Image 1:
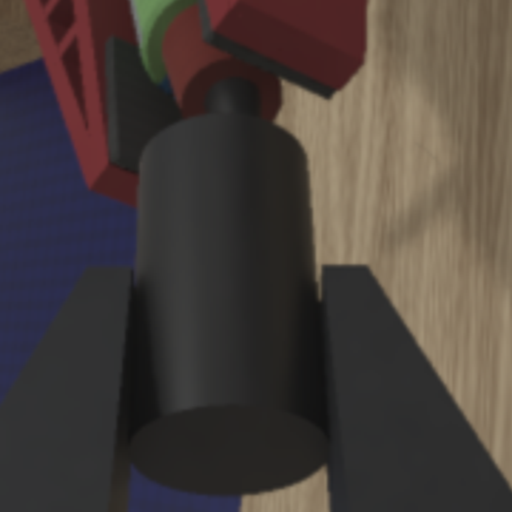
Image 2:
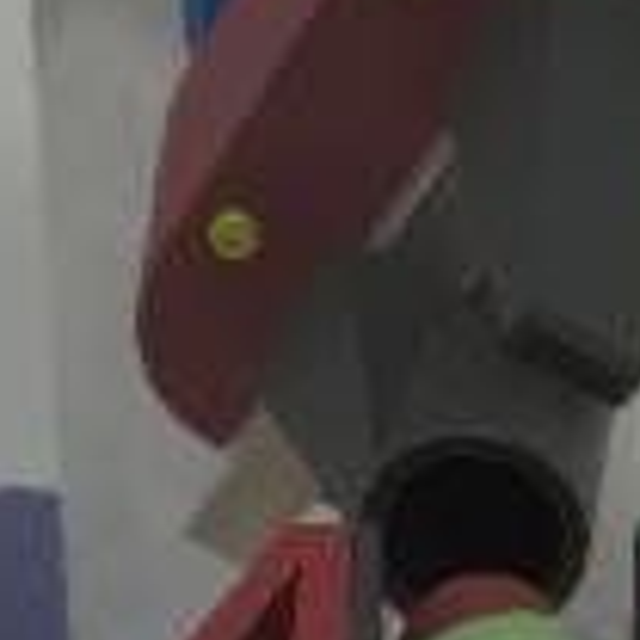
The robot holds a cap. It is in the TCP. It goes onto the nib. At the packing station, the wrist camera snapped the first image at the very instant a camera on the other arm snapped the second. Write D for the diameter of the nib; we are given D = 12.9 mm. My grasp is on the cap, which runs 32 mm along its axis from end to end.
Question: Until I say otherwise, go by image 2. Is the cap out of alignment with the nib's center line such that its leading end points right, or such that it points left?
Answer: left
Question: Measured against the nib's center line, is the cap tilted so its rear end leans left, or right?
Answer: right
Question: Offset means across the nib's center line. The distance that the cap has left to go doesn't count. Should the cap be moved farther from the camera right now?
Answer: Yes
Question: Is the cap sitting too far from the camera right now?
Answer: No
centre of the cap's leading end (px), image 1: (224, 167)
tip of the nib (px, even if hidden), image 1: (244, 142)
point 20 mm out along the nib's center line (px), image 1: (283, 269)
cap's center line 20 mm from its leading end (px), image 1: (227, 335)
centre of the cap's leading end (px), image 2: (471, 541)
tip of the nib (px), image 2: (463, 601)
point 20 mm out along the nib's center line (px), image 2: (427, 494)
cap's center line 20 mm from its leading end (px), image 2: (501, 440)
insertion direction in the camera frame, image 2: [0.11, 0.46, -0.88]
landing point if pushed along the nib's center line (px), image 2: (480, 566)
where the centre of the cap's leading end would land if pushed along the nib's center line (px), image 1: (217, 141)
